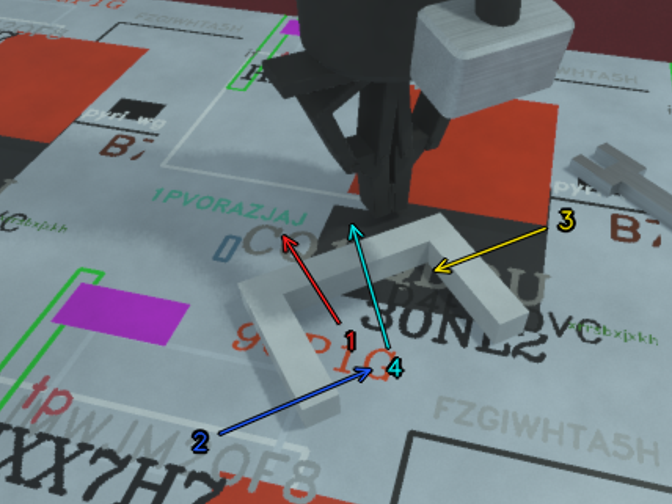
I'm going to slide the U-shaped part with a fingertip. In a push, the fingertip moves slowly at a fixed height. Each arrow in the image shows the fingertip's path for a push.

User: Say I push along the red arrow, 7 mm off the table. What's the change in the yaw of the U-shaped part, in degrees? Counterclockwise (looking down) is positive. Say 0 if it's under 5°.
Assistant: -22
